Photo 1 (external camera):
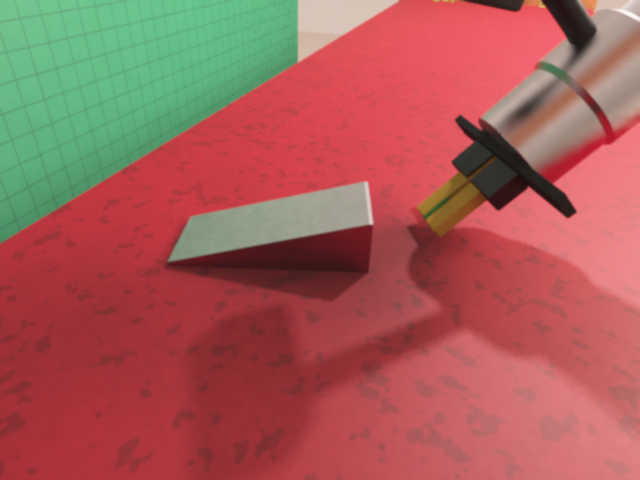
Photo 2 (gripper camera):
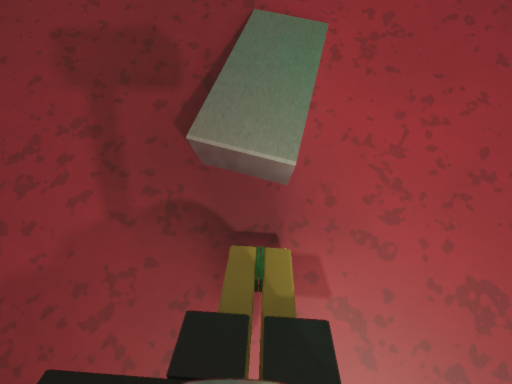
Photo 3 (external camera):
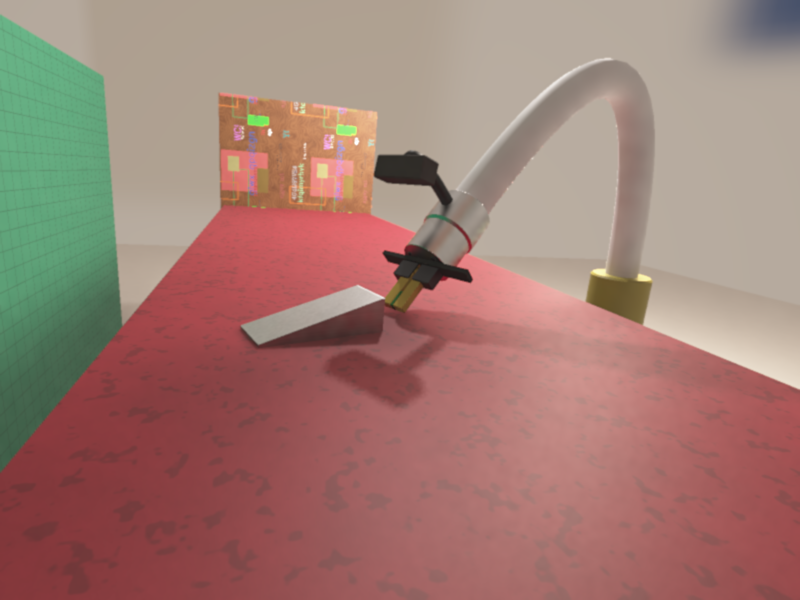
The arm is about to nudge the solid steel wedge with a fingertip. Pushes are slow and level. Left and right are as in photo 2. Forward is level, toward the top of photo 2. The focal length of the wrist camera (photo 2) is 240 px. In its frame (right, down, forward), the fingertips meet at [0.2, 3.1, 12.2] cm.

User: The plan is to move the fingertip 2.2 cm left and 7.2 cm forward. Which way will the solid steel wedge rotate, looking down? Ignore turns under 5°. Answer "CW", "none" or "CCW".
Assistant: CW

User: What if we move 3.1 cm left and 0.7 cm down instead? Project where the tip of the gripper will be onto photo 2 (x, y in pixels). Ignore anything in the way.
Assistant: [203, 252]

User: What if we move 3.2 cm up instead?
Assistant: [260, 253]
